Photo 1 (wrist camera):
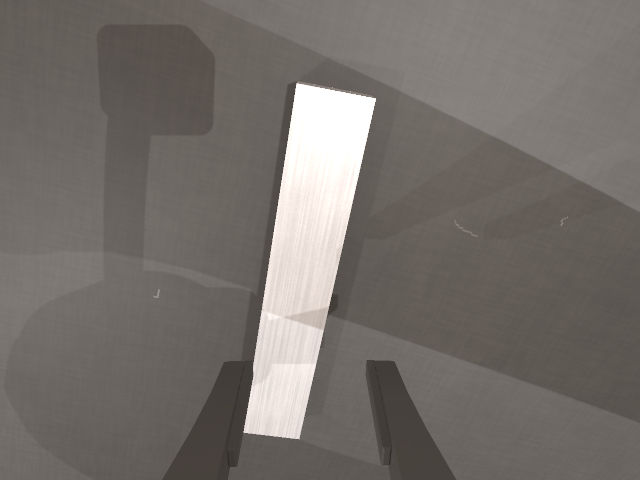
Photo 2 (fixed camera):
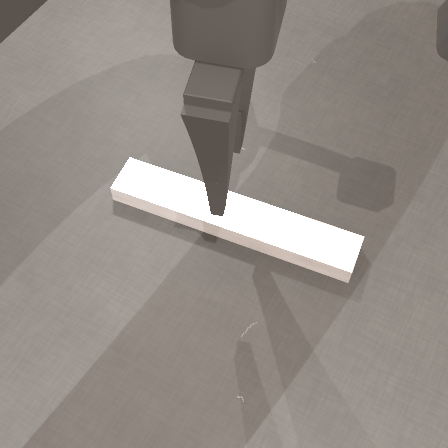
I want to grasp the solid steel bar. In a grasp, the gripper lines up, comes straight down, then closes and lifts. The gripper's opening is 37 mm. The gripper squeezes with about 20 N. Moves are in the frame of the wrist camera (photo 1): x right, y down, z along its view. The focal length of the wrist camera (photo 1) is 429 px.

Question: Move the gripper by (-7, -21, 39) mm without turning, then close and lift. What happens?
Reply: It's held firmly, and lifts cleanly.
